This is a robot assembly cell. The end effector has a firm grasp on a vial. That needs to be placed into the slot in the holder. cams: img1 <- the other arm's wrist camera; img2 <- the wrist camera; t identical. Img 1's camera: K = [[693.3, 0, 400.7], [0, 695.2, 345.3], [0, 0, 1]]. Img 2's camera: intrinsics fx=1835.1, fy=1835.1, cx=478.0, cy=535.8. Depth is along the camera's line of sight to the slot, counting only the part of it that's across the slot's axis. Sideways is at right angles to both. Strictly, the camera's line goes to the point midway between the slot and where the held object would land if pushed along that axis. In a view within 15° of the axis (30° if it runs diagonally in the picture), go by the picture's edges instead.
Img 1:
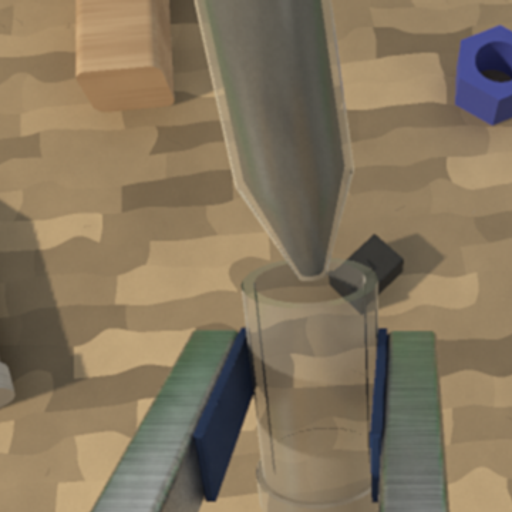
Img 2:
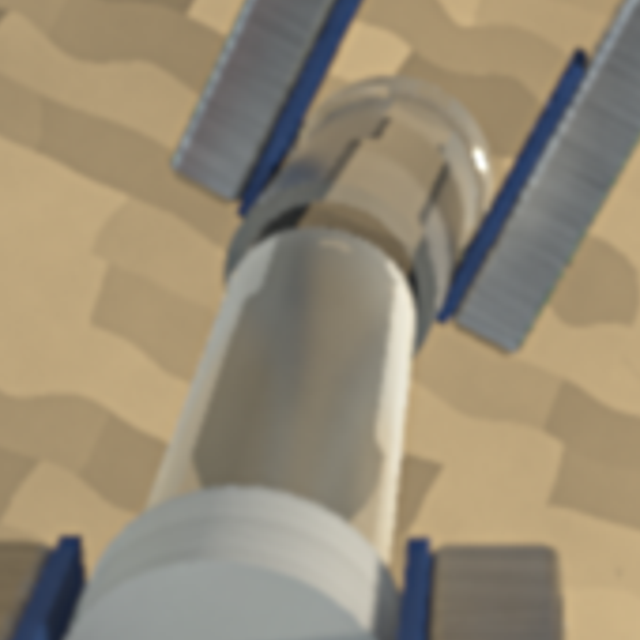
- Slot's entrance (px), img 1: [310, 280]
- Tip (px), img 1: [312, 275]
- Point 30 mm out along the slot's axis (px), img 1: [300, 131]
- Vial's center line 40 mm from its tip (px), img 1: [274, 60]
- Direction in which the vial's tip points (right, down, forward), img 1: [0.10, 0.87, 0.47]
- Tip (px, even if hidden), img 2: [332, 261]
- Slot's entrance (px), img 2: [329, 288]
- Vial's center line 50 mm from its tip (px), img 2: [293, 427]
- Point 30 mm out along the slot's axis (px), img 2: [282, 373]
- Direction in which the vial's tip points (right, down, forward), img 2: [0.01, -0.47, 0.88]
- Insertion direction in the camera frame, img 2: [0.11, -0.44, 0.89]
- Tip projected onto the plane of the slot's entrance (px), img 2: [336, 254]
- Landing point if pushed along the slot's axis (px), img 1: [313, 289]
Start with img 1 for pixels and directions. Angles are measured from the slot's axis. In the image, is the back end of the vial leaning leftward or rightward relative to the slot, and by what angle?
Leftward, 6.0°
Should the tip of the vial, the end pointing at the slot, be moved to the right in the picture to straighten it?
No
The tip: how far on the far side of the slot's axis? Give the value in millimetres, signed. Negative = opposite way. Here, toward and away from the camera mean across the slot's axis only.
-4.7
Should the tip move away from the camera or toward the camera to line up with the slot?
Away
